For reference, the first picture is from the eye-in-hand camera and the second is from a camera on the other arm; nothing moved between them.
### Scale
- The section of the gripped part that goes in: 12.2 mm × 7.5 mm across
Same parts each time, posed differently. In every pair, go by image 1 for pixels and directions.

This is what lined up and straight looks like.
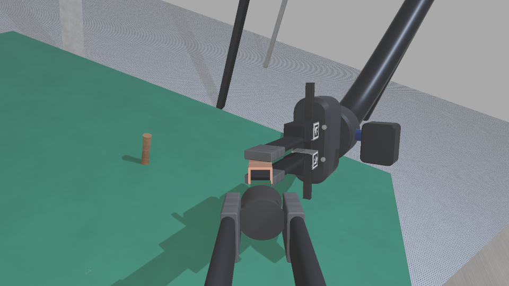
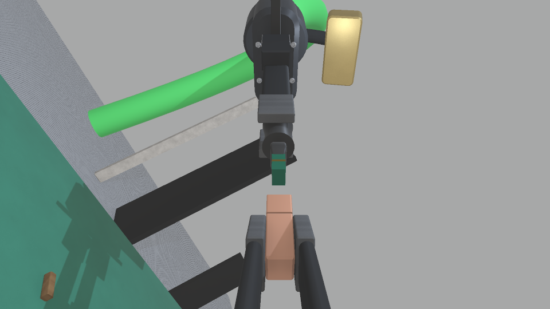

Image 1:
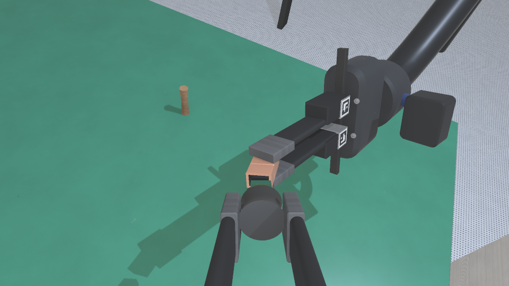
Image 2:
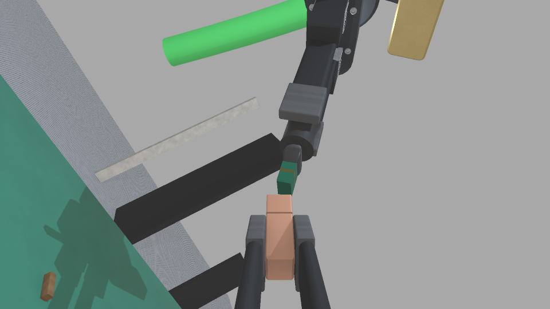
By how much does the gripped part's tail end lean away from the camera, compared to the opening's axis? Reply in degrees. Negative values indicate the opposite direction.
-19
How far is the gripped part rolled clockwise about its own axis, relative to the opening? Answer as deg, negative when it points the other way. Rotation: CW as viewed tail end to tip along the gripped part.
2
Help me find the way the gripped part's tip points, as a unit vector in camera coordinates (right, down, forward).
[0.01, -0.19, 0.98]
